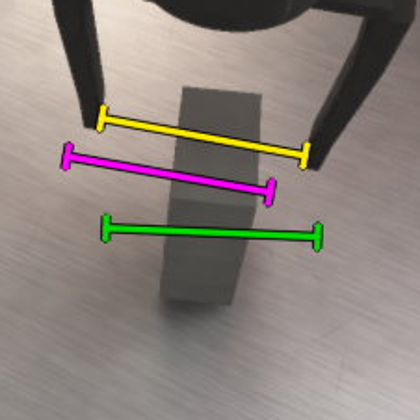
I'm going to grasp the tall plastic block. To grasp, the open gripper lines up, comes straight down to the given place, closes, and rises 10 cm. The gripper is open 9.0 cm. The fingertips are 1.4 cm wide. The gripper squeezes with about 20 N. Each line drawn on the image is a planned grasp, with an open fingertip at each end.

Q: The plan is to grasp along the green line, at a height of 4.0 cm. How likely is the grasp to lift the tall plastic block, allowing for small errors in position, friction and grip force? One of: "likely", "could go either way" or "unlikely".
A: likely
